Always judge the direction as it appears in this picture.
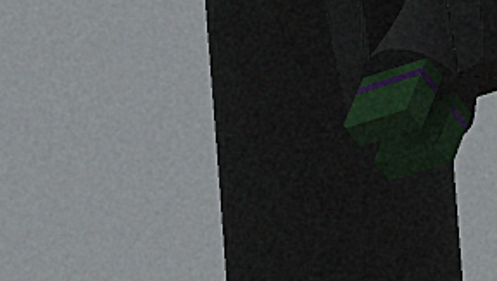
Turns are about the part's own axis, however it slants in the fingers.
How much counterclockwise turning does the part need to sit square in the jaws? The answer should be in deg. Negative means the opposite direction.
5
